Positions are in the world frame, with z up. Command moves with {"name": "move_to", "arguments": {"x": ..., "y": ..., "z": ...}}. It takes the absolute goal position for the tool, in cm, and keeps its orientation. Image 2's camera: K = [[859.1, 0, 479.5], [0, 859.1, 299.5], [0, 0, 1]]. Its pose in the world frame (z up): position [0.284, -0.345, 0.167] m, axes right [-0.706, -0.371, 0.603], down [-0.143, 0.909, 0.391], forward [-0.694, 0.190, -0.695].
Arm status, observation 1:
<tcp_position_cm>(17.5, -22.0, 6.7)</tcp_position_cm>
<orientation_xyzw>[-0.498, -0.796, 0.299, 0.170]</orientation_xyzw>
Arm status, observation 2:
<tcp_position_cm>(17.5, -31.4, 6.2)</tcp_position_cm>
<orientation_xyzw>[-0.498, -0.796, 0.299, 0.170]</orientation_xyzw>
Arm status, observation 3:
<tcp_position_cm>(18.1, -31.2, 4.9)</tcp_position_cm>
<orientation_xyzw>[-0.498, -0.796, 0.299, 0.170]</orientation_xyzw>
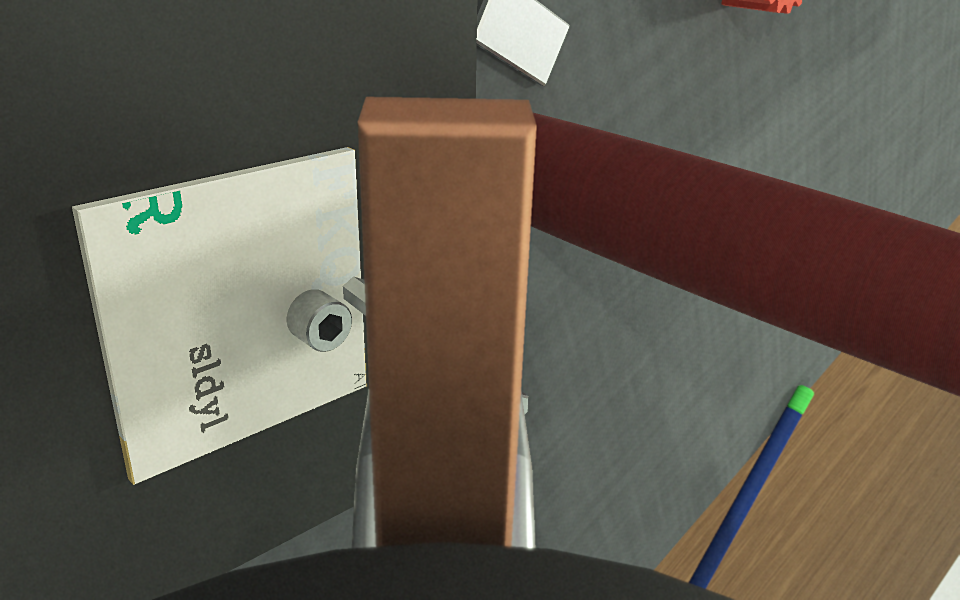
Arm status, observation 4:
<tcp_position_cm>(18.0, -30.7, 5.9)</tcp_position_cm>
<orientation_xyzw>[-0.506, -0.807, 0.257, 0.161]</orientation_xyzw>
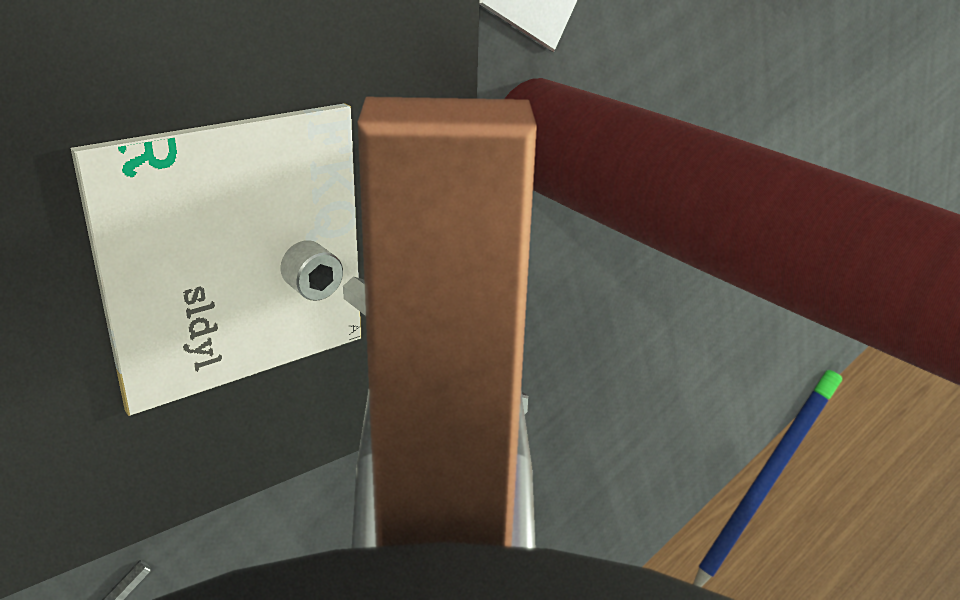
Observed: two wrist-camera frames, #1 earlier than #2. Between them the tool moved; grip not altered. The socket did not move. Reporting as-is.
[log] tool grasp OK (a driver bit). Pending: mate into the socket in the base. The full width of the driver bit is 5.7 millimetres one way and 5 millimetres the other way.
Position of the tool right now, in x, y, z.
(18.0, -30.7, 5.9)

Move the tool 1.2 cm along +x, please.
{"name": "move_to", "arguments": {"x": 19.2, "y": -30.7, "z": 5.9}}

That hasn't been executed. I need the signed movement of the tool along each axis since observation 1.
(0.5, -8.7, -0.8)

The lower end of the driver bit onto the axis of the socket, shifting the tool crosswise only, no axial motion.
{"name": "move_to", "arguments": {"x": 18.0, "y": -30.5, "z": 5.9}}
